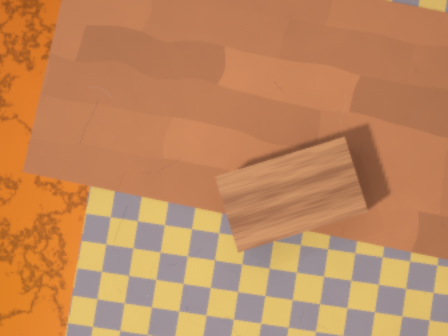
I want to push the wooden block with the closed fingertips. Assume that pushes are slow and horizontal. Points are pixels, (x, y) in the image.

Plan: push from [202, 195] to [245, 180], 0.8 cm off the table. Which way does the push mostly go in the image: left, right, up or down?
right

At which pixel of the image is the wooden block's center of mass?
[293, 195]

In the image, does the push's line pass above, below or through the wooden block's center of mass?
Above it

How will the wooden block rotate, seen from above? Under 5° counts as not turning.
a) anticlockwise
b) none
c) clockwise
c
